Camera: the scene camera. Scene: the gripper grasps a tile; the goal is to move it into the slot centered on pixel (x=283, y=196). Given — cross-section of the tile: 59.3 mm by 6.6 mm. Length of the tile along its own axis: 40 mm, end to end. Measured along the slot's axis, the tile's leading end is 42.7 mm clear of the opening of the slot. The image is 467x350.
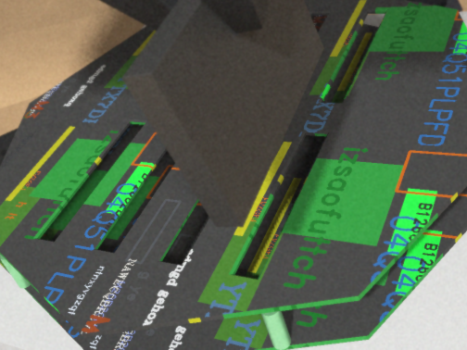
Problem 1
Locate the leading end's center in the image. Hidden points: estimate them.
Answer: (276, 128)
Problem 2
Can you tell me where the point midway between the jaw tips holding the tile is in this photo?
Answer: (224, 24)
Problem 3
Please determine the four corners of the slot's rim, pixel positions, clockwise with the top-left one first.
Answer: (305, 131), (327, 132), (257, 277), (231, 272)
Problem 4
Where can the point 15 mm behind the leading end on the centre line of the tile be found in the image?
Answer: (250, 78)
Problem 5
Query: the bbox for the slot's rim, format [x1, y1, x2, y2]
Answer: [231, 131, 327, 277]
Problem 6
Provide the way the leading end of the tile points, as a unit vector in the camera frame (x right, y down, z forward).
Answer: [0.42, 0.74, 0.52]
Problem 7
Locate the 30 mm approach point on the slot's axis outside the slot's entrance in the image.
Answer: (259, 116)
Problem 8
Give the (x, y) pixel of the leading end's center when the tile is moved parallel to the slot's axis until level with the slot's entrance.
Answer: (311, 253)
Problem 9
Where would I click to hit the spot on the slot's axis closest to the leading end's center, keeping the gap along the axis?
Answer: (248, 78)
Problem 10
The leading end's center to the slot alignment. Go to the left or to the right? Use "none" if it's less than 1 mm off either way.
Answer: Left
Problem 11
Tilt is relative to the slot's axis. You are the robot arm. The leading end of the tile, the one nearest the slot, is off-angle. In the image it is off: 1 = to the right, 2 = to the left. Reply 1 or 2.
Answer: 1
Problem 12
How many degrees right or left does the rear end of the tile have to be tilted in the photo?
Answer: 8.8° right.
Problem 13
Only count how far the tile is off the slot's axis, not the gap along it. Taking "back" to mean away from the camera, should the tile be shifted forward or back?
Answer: back
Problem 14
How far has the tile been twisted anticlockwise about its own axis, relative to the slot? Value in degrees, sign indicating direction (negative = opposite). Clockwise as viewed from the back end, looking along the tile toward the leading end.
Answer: 1.2
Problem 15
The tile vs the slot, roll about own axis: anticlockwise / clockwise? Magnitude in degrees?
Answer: 1.2° anticlockwise
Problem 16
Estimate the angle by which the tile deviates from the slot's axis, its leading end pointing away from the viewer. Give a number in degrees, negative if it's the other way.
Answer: -1.1
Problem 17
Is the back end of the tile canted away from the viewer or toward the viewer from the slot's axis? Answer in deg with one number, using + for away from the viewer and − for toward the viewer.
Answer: 1.1
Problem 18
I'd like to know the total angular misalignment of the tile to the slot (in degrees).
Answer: 8.9
